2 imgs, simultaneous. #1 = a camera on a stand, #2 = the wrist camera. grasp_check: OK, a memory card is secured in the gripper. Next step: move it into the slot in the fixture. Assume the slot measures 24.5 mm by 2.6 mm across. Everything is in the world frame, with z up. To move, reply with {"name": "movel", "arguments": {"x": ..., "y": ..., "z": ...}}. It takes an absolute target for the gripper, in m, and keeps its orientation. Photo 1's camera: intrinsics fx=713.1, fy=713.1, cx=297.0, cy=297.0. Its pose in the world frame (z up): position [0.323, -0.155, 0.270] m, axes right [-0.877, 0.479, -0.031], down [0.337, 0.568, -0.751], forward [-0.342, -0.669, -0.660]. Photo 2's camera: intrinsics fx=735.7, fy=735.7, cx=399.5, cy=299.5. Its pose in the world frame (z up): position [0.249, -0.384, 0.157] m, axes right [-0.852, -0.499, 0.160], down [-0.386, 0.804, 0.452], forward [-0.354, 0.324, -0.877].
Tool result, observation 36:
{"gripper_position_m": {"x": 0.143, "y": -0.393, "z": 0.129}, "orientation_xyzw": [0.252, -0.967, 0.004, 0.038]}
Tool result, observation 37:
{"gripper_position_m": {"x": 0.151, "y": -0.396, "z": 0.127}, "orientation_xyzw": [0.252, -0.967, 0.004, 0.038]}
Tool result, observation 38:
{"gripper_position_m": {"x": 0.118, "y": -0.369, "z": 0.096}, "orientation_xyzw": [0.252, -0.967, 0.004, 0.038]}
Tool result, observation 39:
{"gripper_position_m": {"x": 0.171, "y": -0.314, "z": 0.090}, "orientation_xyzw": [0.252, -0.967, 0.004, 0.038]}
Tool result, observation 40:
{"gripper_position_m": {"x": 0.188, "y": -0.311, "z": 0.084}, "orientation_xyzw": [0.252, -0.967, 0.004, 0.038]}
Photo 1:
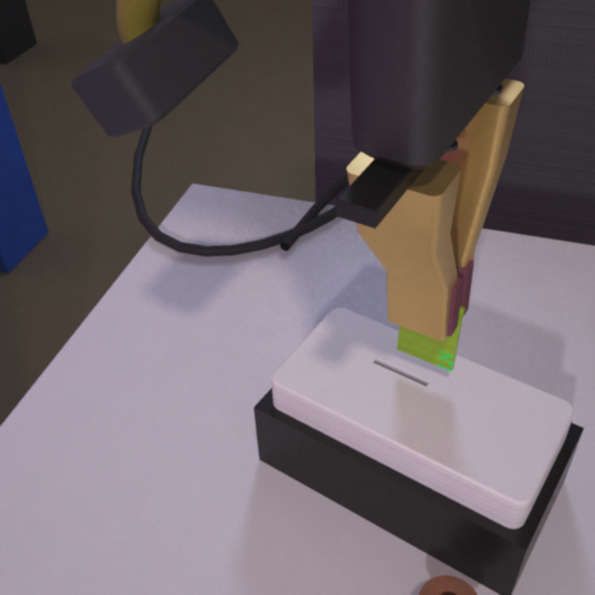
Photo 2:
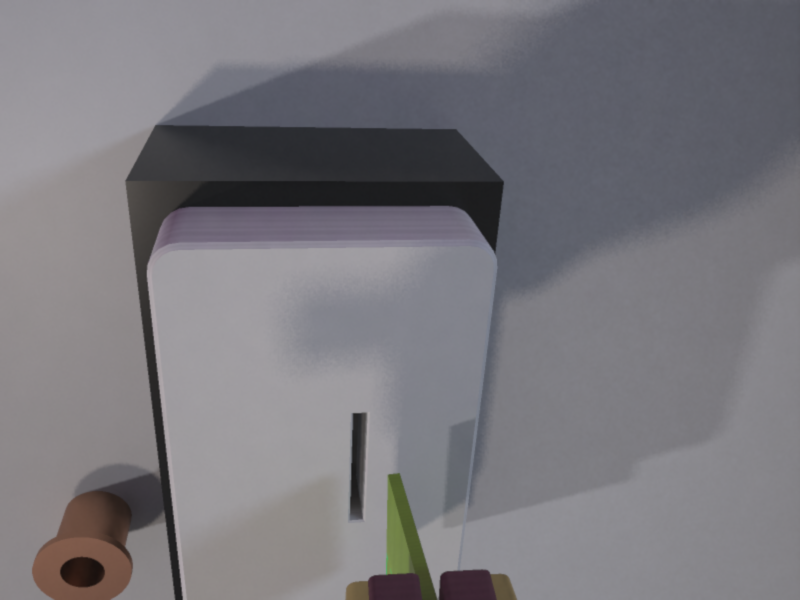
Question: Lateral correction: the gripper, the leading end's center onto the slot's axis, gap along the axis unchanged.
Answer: {"name": "movel", "arguments": {"x": 0.196, "y": -0.315, "z": 0.084}}
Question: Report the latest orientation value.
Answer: [0.252, -0.967, 0.004, 0.038]
